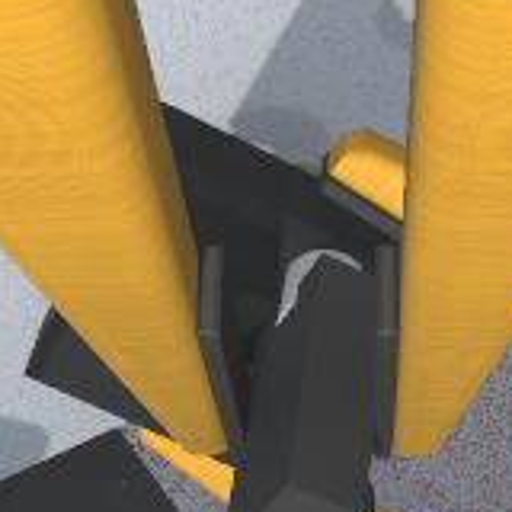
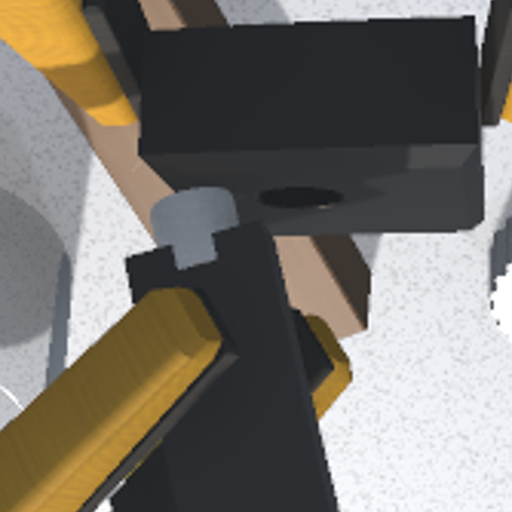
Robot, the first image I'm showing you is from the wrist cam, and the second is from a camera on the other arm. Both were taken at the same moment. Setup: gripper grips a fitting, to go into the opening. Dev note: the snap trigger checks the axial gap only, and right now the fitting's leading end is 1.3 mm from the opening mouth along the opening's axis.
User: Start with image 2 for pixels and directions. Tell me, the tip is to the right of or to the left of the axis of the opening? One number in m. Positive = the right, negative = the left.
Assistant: -0.0123
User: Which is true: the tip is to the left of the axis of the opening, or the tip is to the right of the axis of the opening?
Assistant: left
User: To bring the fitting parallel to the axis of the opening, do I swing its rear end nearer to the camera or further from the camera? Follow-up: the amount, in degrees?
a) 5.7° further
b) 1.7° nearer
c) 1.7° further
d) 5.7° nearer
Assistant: a
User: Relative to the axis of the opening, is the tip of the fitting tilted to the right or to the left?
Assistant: left
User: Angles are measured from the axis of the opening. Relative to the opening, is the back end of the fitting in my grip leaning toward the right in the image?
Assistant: Yes
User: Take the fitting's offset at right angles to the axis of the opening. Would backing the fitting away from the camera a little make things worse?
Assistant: No
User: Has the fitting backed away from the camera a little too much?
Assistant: No
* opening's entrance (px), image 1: (245, 331)
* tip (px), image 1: (326, 278)
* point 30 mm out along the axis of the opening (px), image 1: (225, 479)
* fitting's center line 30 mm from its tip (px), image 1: (298, 475)
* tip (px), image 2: (190, 203)
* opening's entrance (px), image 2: (300, 198)
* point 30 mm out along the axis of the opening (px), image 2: (299, 465)
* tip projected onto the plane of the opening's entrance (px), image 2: (190, 192)
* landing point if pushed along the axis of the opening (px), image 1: (327, 273)
